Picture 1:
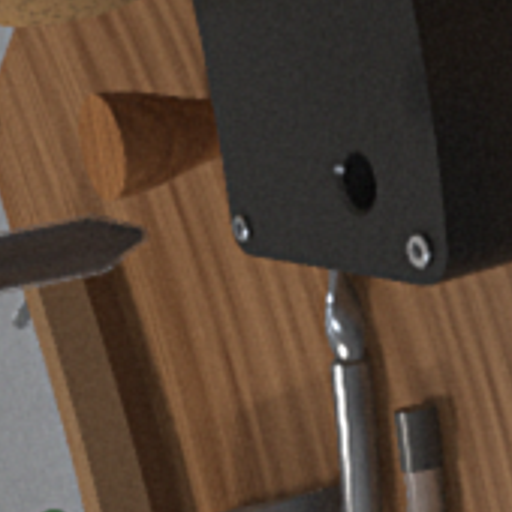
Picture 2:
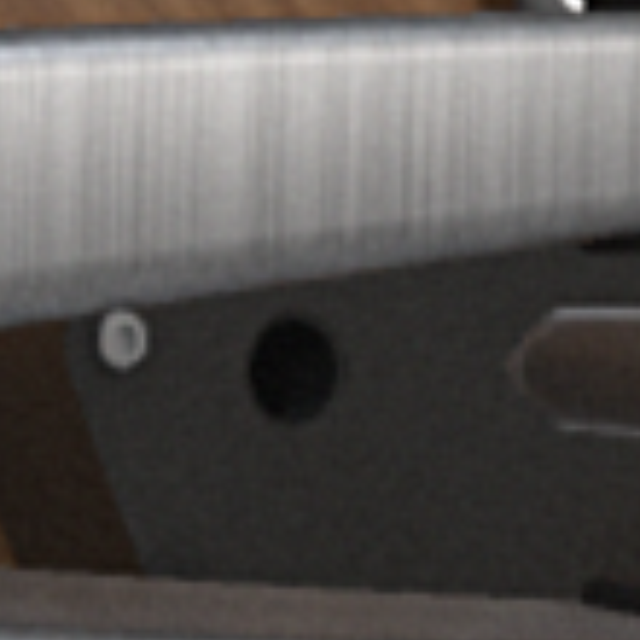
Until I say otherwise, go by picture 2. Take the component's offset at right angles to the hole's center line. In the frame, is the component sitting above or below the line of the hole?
Above
